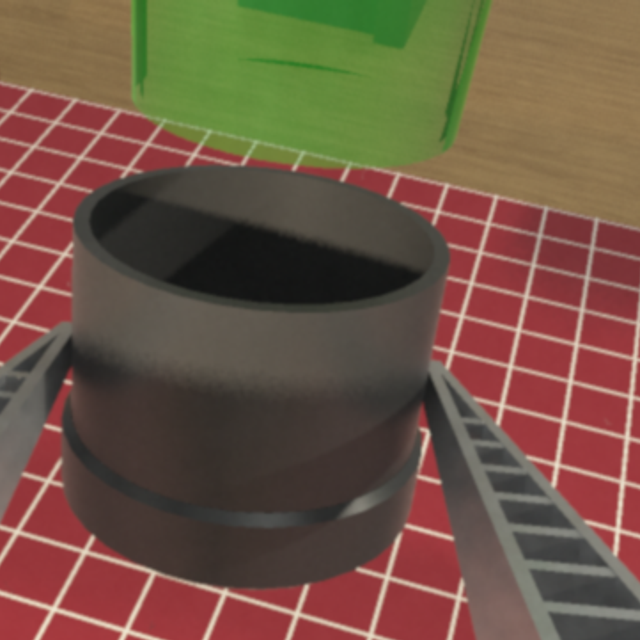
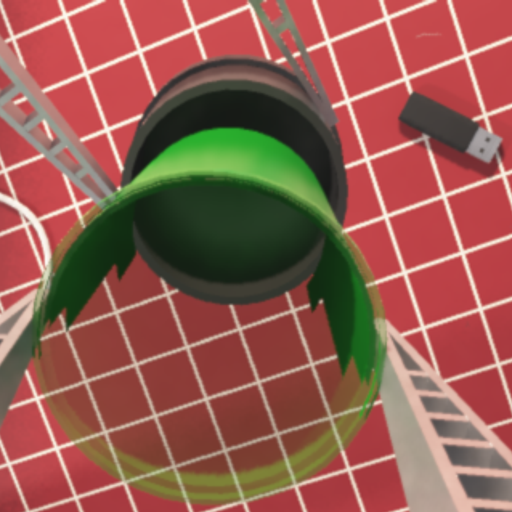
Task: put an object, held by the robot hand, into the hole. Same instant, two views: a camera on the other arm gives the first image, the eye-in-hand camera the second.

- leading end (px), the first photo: (295, 109)
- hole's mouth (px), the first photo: (263, 228)
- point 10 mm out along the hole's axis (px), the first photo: (270, 162)
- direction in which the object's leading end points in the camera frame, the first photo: [-0.12, 0.84, 0.53]
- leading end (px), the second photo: (228, 230)
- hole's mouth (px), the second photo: (233, 197)
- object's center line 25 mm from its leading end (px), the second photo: (223, 260)
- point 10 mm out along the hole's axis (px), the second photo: (232, 207)
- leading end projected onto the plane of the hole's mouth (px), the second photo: (230, 212)
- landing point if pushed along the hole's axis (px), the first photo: (282, 224)

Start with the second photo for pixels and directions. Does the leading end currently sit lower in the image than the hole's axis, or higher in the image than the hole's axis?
lower

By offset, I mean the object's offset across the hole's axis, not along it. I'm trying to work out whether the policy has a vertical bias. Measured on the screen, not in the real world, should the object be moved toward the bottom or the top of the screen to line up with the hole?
Top

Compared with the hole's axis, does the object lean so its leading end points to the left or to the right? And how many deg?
1 degree right
